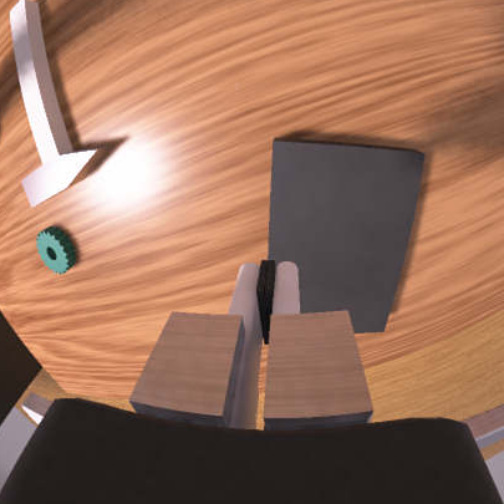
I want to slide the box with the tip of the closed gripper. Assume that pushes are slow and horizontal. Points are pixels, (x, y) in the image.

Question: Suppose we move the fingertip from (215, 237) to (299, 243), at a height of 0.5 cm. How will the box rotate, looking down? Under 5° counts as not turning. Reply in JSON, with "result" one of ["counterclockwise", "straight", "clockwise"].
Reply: {"result": "straight"}
